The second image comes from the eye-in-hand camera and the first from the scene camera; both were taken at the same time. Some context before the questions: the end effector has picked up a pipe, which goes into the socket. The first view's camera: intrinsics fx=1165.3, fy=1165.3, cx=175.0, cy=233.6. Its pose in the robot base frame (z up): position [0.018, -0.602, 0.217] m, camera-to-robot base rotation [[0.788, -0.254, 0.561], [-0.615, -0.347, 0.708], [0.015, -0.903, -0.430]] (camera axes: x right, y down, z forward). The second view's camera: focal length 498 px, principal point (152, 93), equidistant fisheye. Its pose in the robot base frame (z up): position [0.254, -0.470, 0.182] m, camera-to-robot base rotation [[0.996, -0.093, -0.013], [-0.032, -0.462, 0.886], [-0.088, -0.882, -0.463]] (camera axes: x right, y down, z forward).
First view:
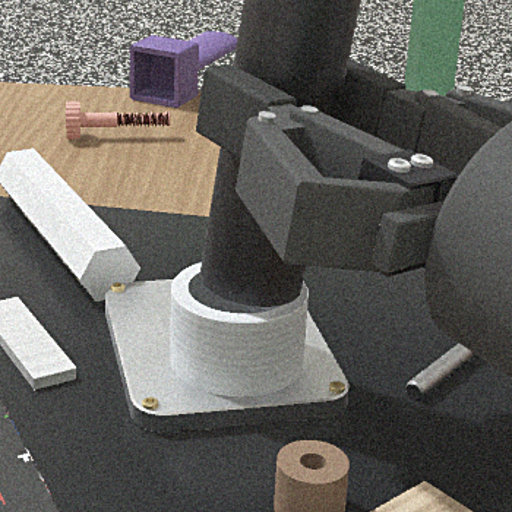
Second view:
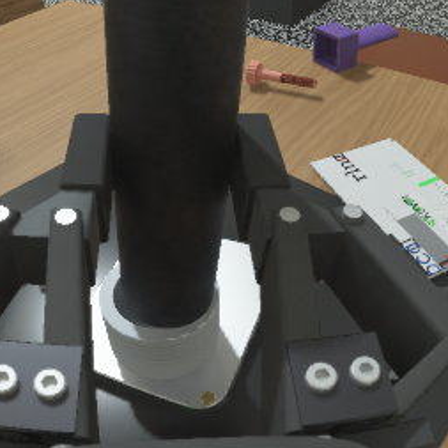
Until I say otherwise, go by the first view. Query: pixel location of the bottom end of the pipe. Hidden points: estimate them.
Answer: (250, 280)
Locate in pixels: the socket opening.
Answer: (239, 288)
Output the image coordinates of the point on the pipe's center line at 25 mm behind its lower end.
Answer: (262, 213)
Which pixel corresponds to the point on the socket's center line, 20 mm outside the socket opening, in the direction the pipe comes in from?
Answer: (242, 233)
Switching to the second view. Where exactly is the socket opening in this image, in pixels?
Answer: (158, 291)
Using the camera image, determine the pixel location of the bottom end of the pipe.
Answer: (167, 289)
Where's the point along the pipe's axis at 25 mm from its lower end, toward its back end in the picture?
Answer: (169, 247)
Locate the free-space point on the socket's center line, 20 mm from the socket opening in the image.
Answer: (153, 255)
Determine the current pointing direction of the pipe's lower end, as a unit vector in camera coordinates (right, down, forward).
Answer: [0.00, 0.85, 0.53]
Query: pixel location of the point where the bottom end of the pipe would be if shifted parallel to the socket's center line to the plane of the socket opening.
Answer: (168, 293)
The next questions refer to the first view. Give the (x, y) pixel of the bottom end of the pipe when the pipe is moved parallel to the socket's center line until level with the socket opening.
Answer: (250, 286)
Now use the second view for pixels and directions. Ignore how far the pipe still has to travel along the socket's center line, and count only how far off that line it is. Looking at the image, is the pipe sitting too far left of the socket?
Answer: No
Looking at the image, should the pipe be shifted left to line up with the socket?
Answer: Yes
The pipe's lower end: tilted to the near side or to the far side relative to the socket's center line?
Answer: Far side
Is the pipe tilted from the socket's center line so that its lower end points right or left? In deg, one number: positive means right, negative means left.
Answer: -5
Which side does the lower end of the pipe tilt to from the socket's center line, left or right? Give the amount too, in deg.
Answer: 5° left
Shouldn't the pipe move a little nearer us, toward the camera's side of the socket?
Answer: No
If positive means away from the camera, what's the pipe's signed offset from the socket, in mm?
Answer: -1.4 mm
